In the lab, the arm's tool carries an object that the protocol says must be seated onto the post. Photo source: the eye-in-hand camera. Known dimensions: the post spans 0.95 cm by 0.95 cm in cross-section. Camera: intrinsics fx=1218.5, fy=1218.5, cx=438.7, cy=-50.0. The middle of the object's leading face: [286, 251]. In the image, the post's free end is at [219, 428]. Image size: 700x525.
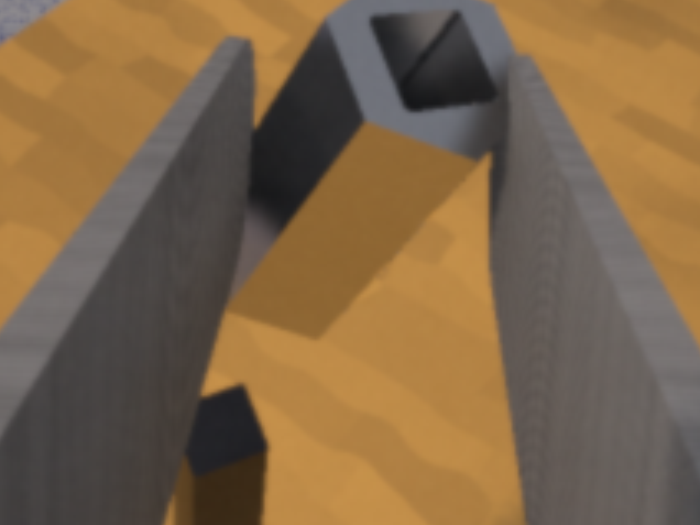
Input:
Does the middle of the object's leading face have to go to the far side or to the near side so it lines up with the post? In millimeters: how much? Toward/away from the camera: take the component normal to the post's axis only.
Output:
3.5 mm to the near side

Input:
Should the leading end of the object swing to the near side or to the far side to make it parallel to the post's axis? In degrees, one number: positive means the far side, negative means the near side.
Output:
-8.7

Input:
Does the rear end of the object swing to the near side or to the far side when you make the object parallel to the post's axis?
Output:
Far side

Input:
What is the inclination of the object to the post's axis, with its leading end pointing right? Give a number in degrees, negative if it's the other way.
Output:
-17.2

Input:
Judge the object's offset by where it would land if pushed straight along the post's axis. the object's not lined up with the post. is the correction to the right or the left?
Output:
to the left

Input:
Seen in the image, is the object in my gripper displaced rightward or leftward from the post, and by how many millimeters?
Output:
Rightward, 6.5 mm
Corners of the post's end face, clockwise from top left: [169, 408], [244, 381], [270, 449], [193, 478]
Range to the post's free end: 16.1 cm
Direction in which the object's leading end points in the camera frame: [-0.42, 0.61, 0.67]
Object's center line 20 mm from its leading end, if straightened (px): [296, 127]
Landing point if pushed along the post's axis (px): [274, 401]
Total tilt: 19.2°
